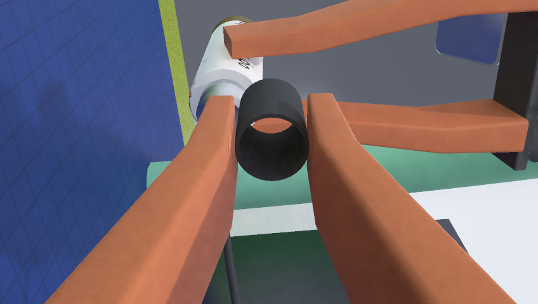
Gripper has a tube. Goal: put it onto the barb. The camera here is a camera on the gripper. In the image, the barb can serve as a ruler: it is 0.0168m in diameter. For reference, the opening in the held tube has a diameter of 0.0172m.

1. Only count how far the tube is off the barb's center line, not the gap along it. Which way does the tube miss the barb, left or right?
right

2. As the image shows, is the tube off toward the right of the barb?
Yes

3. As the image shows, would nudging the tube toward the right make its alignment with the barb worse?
Yes

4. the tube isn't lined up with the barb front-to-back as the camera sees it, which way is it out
forward, toward the camera

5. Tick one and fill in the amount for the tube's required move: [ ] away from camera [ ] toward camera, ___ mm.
Away from camera, 5.5 mm
